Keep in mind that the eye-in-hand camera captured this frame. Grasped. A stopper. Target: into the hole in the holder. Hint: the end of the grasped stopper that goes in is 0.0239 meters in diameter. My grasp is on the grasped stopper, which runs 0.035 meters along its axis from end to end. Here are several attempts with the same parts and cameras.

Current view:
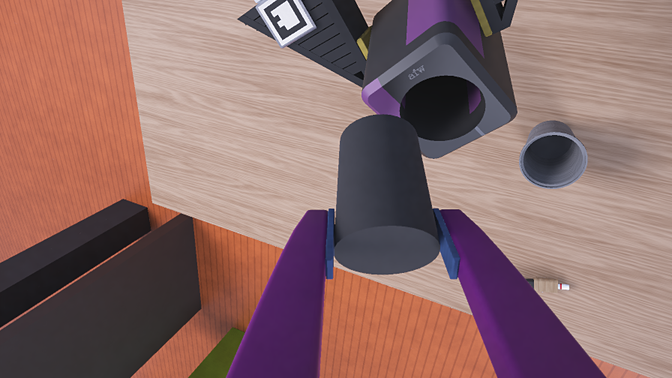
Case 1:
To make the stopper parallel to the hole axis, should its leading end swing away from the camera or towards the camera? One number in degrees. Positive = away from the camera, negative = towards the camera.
4.2
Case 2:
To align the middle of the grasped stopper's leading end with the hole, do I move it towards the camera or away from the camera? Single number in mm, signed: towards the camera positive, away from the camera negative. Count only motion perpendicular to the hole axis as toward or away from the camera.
1.5
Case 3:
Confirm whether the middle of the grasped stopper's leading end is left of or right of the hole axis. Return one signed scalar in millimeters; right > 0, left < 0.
-17.9

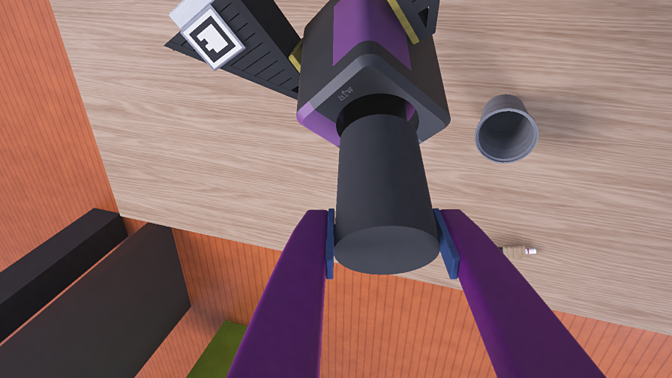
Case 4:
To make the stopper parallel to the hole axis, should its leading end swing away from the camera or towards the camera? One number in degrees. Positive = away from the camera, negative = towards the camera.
0.0
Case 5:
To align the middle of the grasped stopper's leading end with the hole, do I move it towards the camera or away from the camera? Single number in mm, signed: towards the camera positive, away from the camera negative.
0.0
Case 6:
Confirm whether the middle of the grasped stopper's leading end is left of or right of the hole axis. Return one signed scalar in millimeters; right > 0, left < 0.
0.0

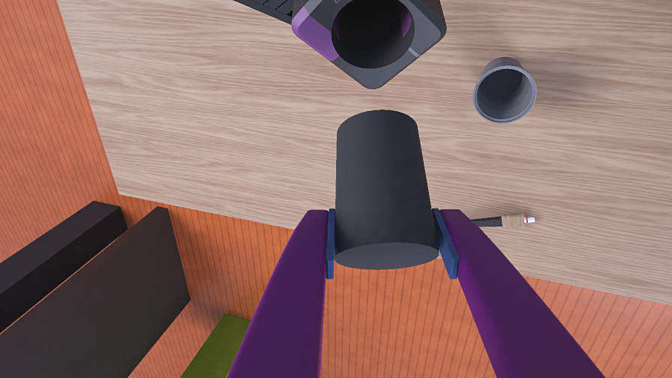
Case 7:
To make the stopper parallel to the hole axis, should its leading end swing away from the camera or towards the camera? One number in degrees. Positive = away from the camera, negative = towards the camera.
11.7
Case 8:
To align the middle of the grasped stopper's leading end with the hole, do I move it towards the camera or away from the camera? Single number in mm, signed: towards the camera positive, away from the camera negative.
11.5
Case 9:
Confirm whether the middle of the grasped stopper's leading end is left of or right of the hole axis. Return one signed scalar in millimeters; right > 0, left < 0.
-0.9

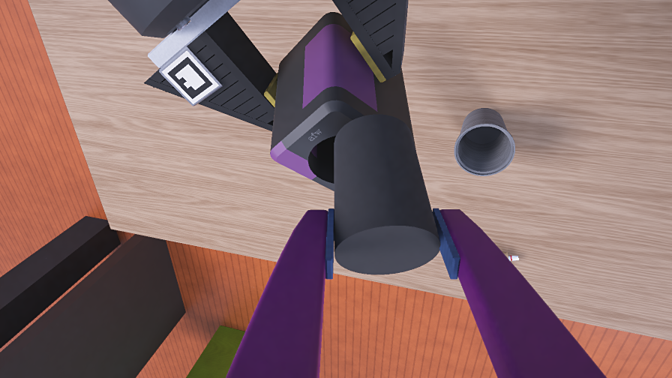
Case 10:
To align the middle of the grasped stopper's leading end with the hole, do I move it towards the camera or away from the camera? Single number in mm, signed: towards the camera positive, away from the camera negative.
-10.7
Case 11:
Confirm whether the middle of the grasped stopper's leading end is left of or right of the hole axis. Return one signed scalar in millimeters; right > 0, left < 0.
8.1

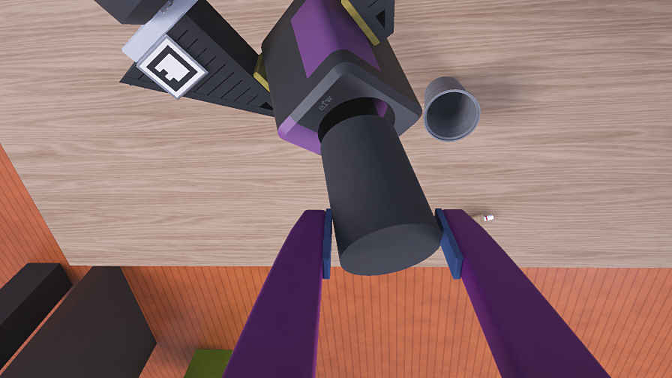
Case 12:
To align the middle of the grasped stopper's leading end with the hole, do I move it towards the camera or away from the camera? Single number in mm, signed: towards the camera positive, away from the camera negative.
-4.2
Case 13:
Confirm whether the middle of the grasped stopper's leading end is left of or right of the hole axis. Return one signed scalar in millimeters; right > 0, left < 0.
-1.0

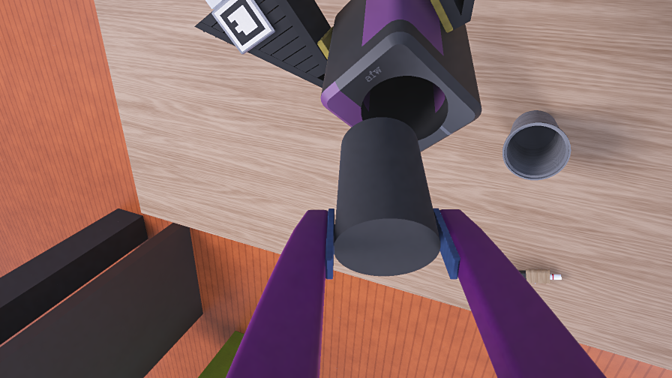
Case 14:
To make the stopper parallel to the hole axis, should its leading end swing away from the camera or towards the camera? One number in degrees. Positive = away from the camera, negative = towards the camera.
-1.7
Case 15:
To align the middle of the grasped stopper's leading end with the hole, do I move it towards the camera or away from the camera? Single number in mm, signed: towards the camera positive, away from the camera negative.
7.4
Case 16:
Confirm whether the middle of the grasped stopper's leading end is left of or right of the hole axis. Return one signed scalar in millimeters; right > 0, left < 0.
-6.9
